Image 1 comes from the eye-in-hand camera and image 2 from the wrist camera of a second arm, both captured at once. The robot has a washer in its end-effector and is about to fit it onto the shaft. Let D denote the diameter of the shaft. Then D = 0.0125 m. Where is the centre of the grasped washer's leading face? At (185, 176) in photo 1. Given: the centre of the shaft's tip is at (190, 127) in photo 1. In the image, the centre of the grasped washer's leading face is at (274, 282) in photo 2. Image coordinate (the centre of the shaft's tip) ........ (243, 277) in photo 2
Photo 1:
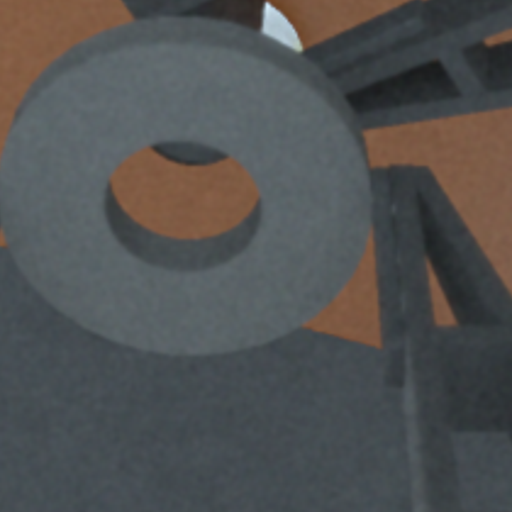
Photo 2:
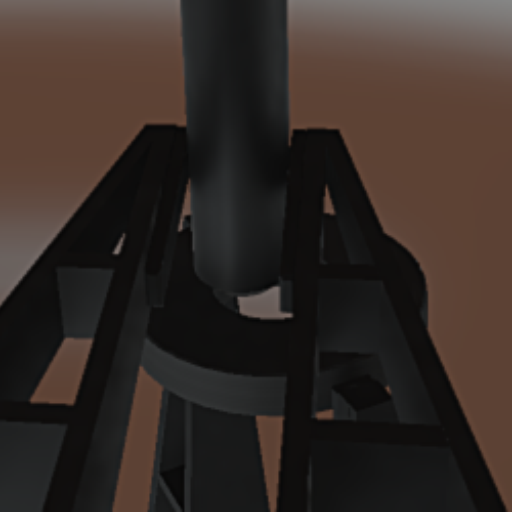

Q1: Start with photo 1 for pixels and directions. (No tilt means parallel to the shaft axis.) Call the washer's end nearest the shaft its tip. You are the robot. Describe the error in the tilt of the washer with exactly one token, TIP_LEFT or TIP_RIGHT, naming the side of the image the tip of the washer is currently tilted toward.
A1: TIP_LEFT

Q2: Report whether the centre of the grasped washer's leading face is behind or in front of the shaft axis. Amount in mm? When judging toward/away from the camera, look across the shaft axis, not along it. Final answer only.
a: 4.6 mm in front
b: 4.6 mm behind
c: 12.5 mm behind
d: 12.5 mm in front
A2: b

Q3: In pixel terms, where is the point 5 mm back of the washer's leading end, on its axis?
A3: (182, 203)

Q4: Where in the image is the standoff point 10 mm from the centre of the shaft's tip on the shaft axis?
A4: (180, 179)

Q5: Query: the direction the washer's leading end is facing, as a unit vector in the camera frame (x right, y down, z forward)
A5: [0.09, -0.47, 0.88]

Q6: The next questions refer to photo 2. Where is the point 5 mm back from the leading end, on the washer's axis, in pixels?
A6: (276, 315)

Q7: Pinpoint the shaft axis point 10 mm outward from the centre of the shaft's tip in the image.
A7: (245, 342)

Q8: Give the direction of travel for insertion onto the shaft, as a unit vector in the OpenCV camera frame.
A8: [-0.05, -0.93, -0.37]

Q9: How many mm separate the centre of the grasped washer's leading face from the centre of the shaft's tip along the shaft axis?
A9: 2.5 mm

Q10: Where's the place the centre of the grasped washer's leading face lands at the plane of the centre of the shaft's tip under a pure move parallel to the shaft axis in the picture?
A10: (274, 265)

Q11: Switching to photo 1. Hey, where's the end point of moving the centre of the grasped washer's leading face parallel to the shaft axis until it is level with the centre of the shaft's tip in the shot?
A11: (188, 163)
